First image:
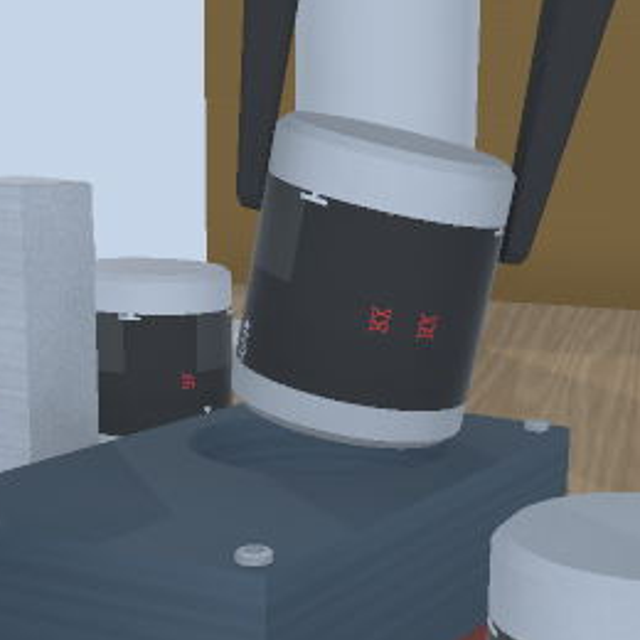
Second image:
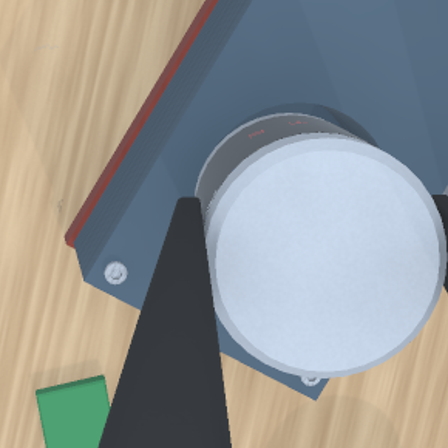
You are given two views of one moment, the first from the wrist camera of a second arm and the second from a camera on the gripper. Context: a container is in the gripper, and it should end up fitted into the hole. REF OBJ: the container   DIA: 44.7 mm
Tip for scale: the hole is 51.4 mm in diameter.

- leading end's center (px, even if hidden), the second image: (286, 205)
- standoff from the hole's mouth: 6.4 mm
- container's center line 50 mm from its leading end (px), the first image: (396, 160)
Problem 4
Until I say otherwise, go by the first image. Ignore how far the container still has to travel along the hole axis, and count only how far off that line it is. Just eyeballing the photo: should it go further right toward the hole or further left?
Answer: It should go further left.
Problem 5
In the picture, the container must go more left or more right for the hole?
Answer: More left
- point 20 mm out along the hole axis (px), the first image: (323, 341)
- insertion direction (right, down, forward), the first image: [-0.07, 0.97, 0.24]
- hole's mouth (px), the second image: (295, 205)
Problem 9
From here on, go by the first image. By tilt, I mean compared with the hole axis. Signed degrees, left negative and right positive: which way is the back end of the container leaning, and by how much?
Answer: +10°
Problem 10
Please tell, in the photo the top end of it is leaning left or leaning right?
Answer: right
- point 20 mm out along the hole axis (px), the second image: (323, 227)
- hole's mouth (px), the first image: (322, 441)
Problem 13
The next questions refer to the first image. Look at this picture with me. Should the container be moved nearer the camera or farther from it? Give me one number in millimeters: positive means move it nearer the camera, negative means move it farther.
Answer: -1.9 mm
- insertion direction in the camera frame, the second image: [-0.20, -0.15, 0.97]
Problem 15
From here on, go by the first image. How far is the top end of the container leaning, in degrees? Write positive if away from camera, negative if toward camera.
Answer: -4°
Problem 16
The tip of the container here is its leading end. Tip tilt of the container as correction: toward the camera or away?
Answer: As correction, the tip should be tilted 4° toward the camera.
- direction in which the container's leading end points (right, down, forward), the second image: [-0.04, -0.09, 1.00]
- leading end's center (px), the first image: (345, 412)
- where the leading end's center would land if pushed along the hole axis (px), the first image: (345, 444)
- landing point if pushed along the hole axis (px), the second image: (278, 198)
